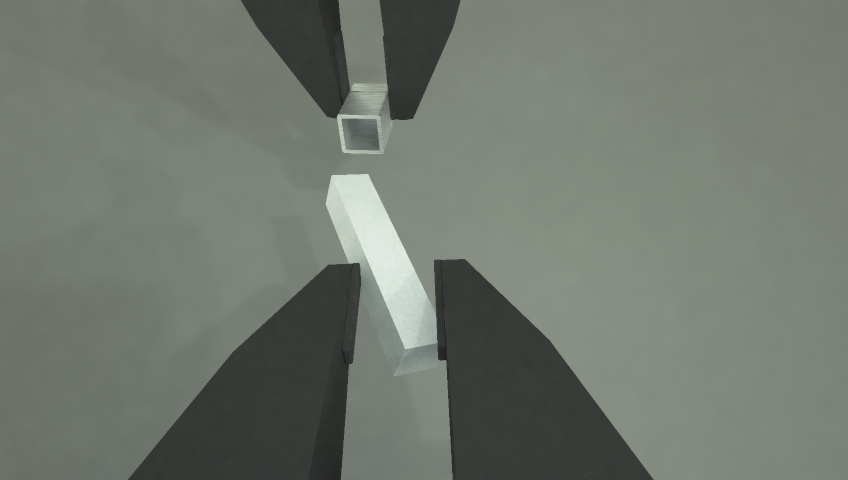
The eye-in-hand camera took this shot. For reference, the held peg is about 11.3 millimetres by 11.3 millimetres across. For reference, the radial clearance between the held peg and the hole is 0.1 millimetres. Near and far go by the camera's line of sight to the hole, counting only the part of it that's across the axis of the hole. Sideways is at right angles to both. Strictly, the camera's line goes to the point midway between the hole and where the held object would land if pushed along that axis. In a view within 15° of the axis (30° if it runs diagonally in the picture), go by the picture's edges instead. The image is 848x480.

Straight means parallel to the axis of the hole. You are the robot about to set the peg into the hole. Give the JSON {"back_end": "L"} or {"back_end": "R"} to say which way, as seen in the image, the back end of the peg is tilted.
{"back_end": "R"}

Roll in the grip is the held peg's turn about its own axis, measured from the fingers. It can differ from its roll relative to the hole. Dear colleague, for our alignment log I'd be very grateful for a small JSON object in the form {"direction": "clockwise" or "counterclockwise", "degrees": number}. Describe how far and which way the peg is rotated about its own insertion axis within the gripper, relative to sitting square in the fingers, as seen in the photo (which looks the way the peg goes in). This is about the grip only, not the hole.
{"direction": "clockwise", "degrees": 19}

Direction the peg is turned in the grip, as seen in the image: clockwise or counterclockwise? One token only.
clockwise

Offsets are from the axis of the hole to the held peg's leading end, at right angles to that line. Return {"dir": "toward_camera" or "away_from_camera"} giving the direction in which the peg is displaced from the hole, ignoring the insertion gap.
{"dir": "away_from_camera"}

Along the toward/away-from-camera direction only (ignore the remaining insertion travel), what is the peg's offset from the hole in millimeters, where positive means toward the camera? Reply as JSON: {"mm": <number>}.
{"mm": -5.1}

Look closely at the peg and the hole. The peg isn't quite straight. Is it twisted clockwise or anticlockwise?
clockwise

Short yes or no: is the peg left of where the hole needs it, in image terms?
No

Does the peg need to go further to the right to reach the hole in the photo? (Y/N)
N
